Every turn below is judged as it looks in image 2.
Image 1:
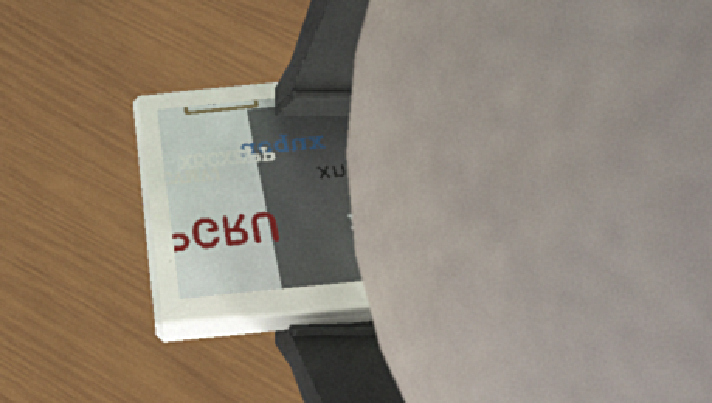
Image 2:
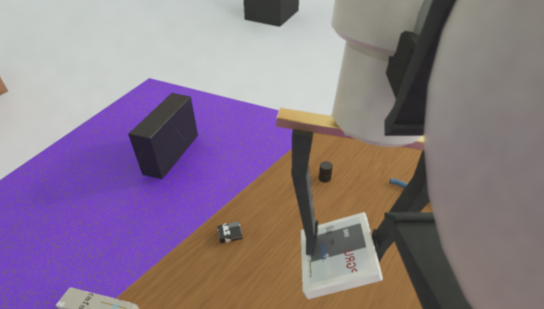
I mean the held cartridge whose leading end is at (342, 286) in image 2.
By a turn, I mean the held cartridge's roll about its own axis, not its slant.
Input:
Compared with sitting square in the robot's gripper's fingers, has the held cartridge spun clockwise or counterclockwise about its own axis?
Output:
counterclockwise
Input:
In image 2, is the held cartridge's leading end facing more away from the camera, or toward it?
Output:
toward
